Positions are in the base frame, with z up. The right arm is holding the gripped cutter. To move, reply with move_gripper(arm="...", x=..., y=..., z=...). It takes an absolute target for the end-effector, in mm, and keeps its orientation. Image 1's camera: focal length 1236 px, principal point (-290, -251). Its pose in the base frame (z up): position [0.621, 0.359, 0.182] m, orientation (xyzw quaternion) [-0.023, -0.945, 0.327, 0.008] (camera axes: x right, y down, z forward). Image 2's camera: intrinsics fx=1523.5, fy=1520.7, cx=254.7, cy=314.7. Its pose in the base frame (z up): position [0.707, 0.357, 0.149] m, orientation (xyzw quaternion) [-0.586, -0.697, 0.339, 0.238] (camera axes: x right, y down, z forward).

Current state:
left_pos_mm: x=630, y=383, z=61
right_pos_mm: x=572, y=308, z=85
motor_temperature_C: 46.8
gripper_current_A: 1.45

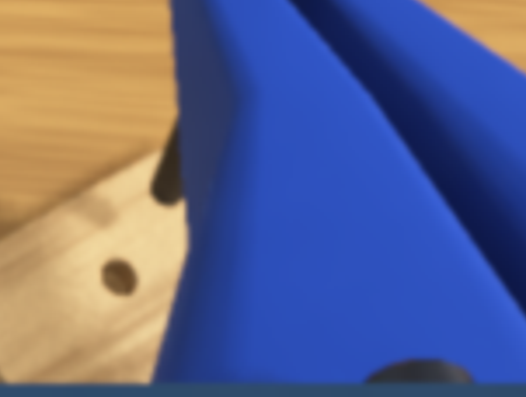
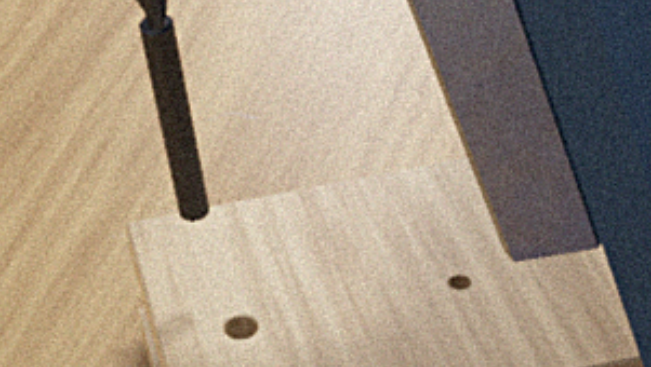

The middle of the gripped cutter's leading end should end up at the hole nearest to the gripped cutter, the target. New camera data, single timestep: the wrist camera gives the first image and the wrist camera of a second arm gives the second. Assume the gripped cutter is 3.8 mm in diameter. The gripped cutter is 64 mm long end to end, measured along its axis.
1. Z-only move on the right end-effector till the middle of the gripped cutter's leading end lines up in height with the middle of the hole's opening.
move_gripper(arm="right", x=572, y=308, z=69)

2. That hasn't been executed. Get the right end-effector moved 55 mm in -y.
move_gripper(arm="right", x=572, y=253, z=85)

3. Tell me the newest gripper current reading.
1.45 A
